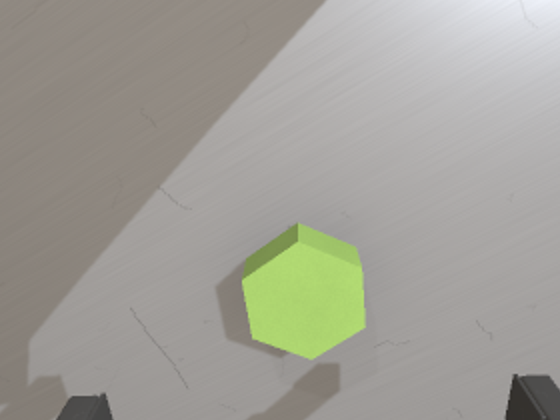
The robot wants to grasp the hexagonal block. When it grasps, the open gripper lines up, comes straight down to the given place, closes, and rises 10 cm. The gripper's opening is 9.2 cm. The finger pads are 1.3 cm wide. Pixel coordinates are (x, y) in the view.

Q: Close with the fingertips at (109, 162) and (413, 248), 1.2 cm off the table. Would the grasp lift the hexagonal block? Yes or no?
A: No
